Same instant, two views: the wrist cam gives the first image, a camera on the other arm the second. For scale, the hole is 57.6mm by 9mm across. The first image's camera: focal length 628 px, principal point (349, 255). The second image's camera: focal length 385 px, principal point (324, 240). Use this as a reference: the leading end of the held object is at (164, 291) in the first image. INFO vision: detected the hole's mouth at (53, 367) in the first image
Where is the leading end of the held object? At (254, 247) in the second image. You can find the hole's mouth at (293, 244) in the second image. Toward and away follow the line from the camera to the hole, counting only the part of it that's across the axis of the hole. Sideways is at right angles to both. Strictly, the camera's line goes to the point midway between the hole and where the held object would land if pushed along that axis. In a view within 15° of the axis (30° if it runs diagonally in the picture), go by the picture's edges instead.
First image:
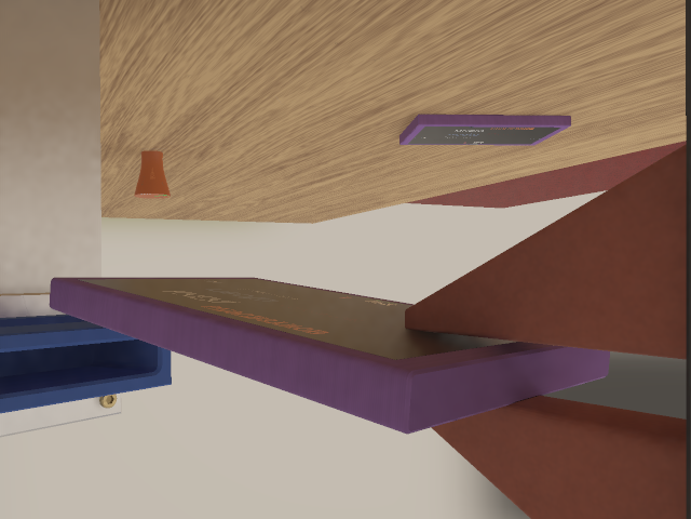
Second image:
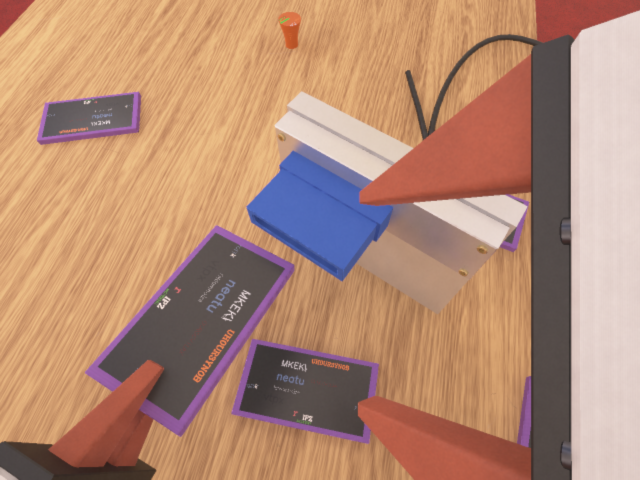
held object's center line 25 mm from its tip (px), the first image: (221, 304)
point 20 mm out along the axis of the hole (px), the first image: (101, 372)
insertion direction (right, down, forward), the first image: [-0.80, 0.05, 0.60]
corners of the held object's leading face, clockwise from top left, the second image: (216, 225), (294, 264), (294, 270), (218, 230)
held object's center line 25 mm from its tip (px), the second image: (229, 279)
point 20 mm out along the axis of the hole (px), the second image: (270, 271)
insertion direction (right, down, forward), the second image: [0.58, -0.73, 0.38]
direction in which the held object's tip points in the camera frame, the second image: [0.47, -0.71, 0.52]
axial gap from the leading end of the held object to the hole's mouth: 8.8 mm
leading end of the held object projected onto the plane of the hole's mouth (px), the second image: (264, 236)
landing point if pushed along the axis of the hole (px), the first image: (143, 291)

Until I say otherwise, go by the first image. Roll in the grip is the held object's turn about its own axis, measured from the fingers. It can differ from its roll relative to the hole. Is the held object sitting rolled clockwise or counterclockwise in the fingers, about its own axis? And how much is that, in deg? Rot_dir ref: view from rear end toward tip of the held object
0 degrees

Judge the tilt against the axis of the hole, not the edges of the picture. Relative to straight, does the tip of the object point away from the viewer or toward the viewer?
away

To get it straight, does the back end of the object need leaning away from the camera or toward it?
Away from the camera

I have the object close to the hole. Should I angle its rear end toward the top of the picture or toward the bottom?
Top

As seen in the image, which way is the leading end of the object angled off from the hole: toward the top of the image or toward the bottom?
top

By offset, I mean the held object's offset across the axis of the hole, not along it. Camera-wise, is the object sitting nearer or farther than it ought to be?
farther

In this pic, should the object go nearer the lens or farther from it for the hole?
Nearer

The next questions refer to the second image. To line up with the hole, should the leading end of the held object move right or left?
right

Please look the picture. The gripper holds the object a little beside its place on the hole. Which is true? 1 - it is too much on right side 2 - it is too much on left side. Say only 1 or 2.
2
